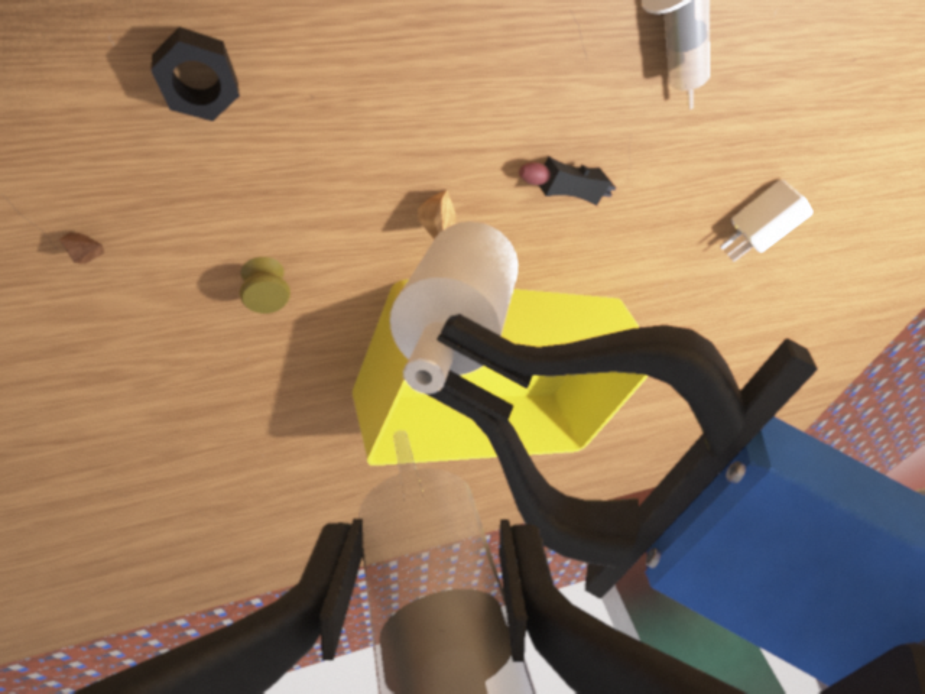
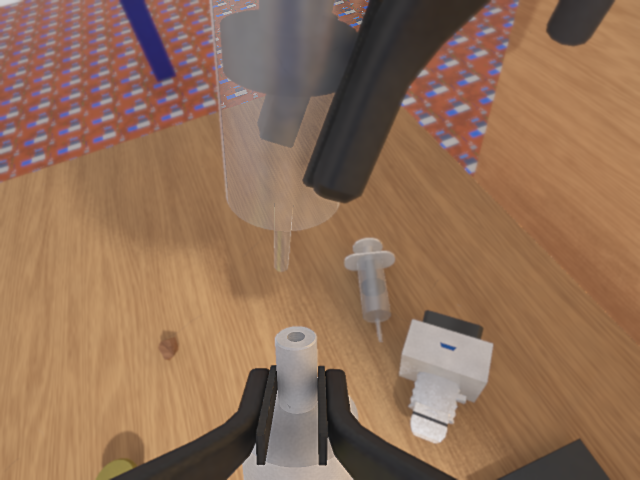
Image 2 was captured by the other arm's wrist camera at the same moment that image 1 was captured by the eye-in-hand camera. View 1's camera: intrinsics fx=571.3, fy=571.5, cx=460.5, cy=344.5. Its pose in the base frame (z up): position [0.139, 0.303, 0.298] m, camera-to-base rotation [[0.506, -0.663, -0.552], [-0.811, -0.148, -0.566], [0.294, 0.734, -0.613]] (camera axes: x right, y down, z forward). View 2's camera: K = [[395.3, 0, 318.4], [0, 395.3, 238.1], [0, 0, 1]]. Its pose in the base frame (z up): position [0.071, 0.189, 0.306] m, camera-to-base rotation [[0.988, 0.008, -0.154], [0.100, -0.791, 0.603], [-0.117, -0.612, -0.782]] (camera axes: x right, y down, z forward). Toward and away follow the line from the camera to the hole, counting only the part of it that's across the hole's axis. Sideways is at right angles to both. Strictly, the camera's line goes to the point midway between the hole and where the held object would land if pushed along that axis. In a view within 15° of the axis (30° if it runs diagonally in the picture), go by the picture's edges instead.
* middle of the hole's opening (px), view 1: (423, 377)
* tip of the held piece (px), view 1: (400, 435)
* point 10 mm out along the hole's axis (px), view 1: (413, 401)
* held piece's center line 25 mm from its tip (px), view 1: (420, 525)
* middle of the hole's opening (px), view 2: (295, 336)
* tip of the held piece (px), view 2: (281, 266)
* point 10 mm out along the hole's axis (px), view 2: (294, 300)
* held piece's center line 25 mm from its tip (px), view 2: (284, 177)
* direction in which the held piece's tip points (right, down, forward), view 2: [-0.09, 0.73, 0.68]
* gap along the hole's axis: 19.2 mm
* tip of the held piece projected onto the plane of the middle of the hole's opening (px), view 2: (284, 337)
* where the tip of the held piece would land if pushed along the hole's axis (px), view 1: (421, 386)
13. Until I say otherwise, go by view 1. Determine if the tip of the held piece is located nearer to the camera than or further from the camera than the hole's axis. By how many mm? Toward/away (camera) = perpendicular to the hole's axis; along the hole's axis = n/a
2.8 mm further
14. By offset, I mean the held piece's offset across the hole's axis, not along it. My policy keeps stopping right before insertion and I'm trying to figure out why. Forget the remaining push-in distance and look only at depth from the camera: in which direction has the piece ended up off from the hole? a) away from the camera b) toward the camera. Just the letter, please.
a
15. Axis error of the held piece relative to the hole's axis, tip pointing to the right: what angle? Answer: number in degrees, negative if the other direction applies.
-24
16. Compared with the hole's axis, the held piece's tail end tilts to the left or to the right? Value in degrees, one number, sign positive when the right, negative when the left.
24
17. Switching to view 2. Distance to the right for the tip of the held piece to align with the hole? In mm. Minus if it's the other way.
2.8
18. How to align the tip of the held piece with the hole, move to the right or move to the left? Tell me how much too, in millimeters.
2.8 mm right
